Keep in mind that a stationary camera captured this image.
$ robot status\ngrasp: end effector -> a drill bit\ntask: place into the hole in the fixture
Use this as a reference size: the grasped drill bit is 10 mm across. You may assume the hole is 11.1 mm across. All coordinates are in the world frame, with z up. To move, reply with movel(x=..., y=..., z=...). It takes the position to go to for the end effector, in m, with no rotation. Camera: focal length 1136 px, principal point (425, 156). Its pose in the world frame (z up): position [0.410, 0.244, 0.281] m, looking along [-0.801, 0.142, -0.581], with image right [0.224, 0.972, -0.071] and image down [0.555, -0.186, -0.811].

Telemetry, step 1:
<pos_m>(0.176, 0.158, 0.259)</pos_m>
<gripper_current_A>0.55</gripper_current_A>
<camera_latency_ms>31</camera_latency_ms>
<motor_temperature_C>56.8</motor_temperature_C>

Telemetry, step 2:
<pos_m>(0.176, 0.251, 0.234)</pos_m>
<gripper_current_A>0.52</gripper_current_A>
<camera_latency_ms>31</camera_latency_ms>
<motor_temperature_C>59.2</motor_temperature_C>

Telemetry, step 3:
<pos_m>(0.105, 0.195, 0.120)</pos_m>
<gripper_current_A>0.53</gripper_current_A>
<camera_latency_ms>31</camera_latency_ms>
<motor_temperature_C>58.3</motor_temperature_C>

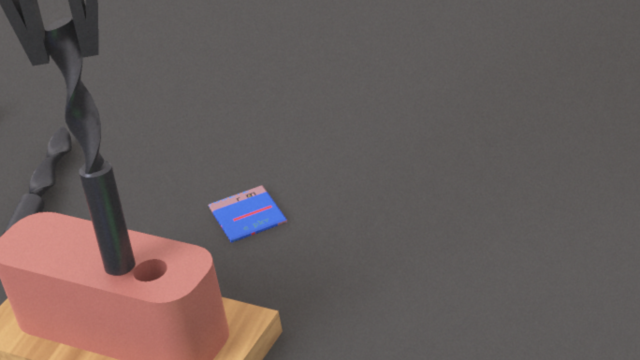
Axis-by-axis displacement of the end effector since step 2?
(-0.071, -0.056, -0.114)

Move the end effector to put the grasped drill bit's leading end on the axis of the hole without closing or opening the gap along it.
movel(x=0.108, y=0.204, z=0.120)
